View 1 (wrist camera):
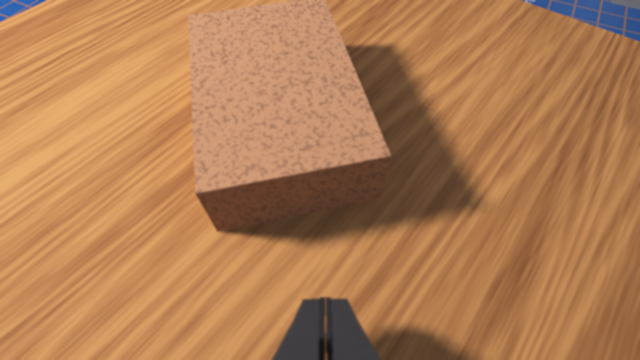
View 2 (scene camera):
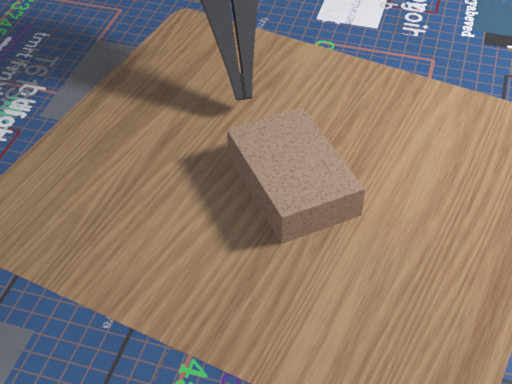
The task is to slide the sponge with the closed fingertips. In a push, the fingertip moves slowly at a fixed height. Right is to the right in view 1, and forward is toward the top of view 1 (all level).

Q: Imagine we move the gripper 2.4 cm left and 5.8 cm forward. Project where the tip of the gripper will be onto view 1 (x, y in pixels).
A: (257, 151)

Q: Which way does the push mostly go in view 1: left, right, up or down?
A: up

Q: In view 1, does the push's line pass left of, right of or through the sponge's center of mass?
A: Left of it

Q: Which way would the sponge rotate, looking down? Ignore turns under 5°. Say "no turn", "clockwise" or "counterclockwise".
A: clockwise

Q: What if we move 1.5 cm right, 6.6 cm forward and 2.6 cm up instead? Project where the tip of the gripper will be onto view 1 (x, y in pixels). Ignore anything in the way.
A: (369, 82)

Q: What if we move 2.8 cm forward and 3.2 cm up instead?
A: (324, 169)
